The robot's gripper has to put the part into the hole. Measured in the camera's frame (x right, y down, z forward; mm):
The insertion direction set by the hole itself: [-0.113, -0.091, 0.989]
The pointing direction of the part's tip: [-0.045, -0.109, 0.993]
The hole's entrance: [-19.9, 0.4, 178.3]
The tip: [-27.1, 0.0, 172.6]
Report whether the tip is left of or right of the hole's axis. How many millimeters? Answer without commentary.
8 mm left
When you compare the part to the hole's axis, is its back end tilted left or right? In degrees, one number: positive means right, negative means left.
-4
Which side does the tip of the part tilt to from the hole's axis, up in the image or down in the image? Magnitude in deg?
1 deg up
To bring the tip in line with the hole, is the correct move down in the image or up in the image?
Down
